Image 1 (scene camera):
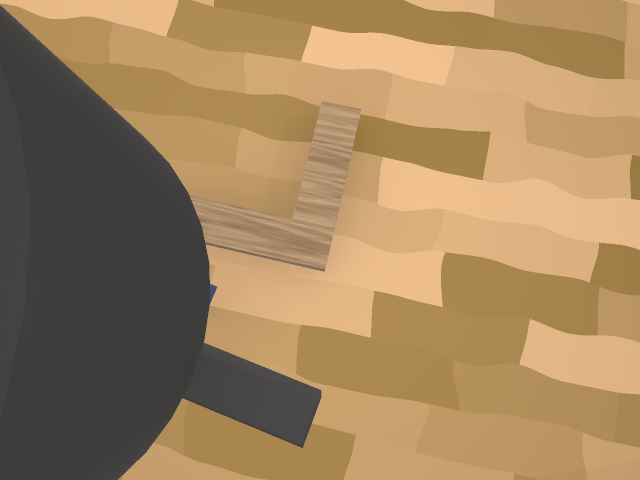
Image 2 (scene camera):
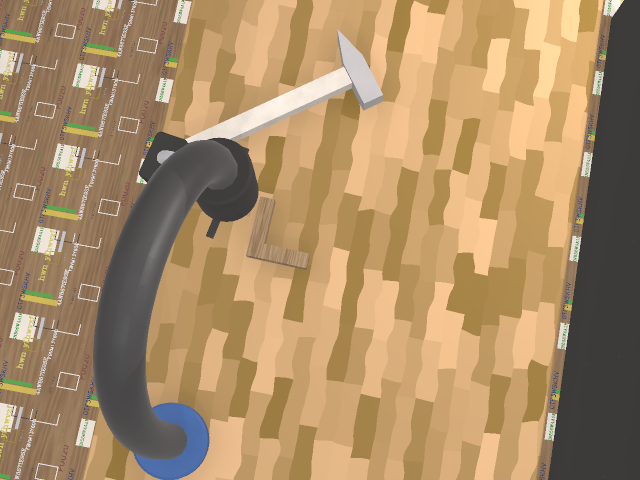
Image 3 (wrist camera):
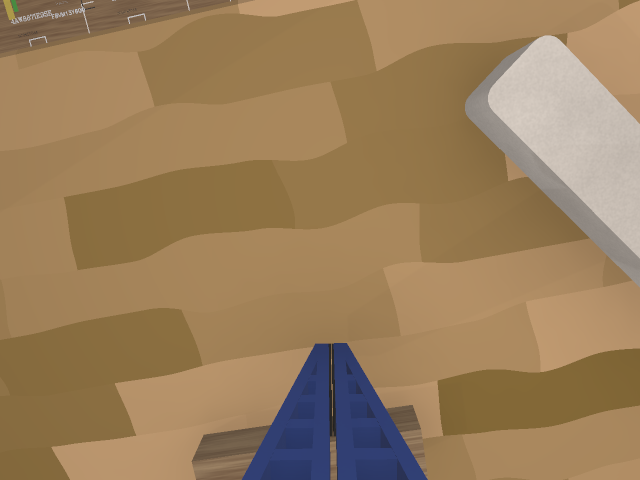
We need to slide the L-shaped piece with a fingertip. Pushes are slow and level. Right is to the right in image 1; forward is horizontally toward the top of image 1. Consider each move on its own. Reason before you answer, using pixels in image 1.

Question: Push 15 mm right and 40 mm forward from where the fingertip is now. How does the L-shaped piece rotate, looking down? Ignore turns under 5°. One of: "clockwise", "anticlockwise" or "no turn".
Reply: Center of mass: (282, 204)
Path: (200, 298) to (237, 210)
Looking along the push, its line passes 18 mm left of the center of mass.
Pushing on the left turns it clockwise.
Answer: clockwise

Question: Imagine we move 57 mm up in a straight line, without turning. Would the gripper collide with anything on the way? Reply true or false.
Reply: Path of the gripper's tip: (200, 298) to (140, 297)
Height above the table: 10 mm to 67 mm
Nothing is in the way.
Answer: false

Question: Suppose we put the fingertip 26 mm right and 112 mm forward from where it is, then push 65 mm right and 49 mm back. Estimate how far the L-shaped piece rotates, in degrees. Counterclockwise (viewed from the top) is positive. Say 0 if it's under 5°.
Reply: Center of mass: (282, 204)
Path: (265, 64) to (403, 161)
Looking along the push, its line passes 50 mm left of the center of mass.
Pushing on the left turns it clockwise.
Answer: -46

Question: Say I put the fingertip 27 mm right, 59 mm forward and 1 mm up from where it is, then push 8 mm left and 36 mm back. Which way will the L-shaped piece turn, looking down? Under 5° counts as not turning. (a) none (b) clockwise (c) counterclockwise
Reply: Center of mass: (282, 204)
Path: (263, 168) to (243, 245)
Looking along the push, its line passes 12 mm right of the center of mass.
Pushing on the right turns it counterclockwise.
Answer: c

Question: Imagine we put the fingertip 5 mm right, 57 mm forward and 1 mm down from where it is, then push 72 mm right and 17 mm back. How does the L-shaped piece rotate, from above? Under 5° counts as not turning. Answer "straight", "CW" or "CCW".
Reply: Center of mass: (282, 204)
Path: (216, 174) to (372, 209)
Looking along the push, its line passes 6 mm left of the center of mass.
Pushing on the left turns it clockwise.
Answer: CW

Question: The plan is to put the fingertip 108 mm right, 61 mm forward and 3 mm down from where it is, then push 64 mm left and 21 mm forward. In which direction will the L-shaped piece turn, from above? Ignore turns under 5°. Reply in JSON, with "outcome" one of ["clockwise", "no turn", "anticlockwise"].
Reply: Center of mass: (282, 204)
Path: (436, 168) to (301, 126)
Looking along the push, its line passes 39 mm right of the center of mass.
Pushing on the right turns it counterclockwise.
Answer: {"outcome": "anticlockwise"}
